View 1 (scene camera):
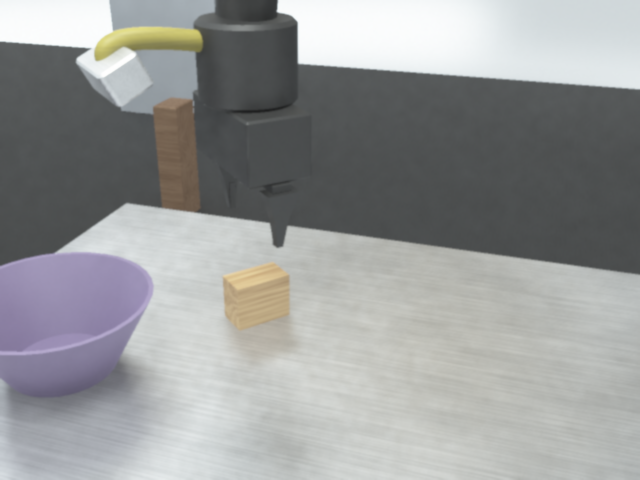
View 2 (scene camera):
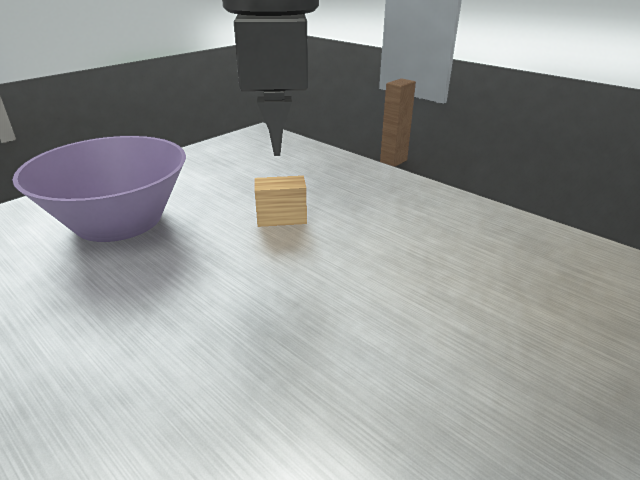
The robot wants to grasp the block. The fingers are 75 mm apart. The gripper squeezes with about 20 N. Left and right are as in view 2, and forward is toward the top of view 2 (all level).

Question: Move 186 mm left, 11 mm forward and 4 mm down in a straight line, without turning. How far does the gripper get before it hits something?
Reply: All the way
